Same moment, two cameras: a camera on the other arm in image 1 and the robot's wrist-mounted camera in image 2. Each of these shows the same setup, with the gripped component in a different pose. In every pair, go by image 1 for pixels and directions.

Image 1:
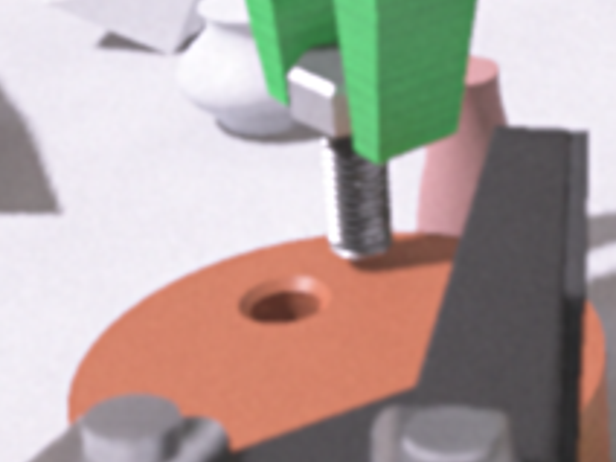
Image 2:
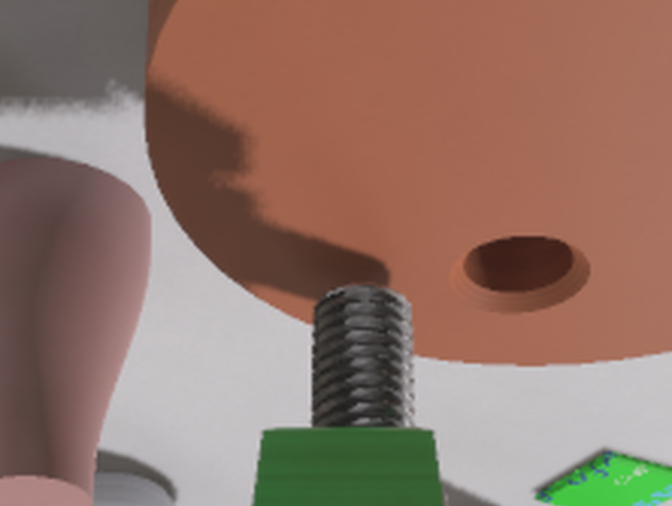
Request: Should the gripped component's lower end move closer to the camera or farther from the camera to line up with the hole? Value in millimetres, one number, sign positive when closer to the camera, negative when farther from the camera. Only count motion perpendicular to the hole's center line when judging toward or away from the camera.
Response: 9
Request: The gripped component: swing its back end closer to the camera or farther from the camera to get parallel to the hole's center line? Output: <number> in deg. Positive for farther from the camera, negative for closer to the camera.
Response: 4
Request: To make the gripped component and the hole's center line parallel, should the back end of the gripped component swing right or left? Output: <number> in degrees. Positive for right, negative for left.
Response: -3
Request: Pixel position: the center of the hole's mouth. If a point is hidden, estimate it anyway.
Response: (284, 300)
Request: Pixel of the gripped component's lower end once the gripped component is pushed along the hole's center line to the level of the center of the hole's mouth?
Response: (364, 259)
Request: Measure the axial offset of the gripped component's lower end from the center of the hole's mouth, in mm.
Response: 3

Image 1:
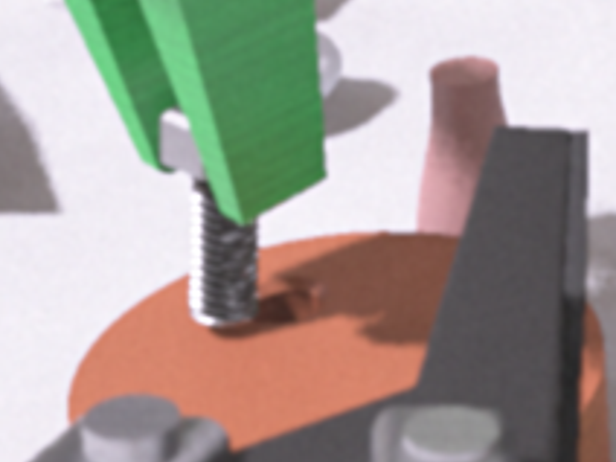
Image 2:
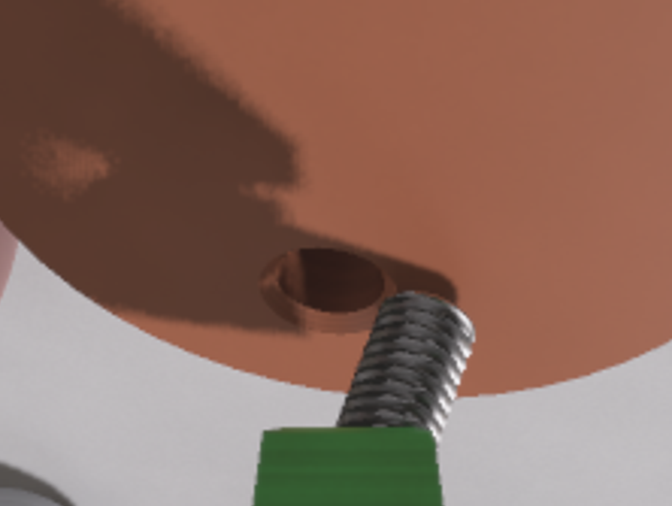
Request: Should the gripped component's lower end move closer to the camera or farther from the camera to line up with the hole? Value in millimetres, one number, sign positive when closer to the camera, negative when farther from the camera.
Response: -4
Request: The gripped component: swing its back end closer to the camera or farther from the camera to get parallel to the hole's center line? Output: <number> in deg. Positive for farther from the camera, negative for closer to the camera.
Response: -6
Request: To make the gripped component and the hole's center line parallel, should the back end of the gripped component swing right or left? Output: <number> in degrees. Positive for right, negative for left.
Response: -10
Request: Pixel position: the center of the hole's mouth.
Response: (284, 300)
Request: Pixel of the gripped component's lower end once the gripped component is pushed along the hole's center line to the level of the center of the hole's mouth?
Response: (226, 325)
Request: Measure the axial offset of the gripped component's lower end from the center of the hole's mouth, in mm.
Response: 2

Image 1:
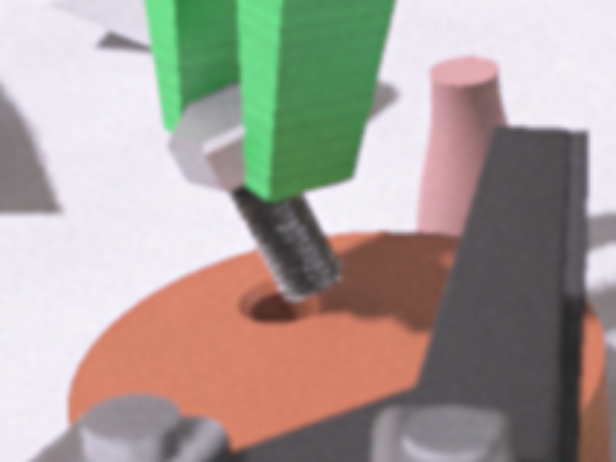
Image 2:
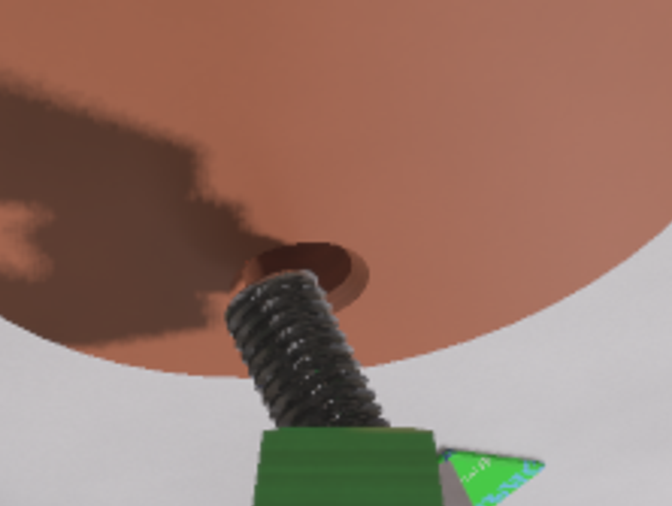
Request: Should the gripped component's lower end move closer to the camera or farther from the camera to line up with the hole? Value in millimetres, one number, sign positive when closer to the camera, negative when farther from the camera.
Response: -1
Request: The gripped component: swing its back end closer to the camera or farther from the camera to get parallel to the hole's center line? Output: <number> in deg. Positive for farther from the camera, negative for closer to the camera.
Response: 3
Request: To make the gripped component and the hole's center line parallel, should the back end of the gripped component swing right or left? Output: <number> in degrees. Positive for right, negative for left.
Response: 17
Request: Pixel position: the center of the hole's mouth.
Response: (284, 300)
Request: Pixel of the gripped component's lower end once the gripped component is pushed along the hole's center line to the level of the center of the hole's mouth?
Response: (315, 299)
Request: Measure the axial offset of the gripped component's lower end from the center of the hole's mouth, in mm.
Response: 3

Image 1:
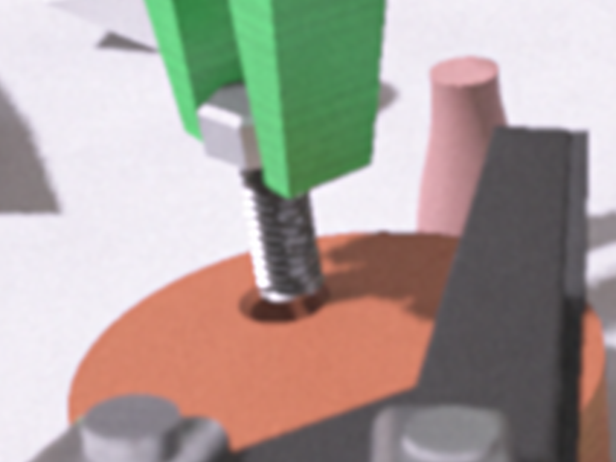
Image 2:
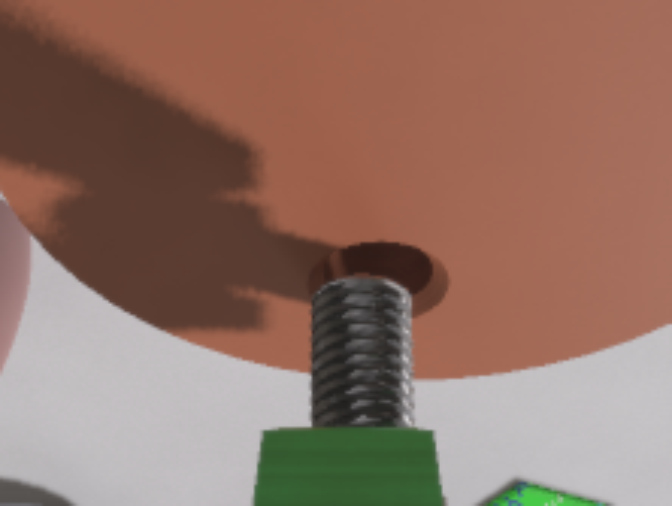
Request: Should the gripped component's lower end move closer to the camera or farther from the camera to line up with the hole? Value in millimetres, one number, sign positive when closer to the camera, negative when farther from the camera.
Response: 1
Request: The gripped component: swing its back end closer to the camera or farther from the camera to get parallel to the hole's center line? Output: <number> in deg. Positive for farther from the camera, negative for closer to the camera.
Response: -2
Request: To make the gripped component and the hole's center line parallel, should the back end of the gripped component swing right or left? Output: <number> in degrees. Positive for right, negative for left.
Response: 1
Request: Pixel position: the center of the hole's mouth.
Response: (284, 300)
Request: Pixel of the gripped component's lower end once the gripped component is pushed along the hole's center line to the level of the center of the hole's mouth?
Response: (293, 295)
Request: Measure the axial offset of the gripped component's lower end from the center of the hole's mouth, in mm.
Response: 2
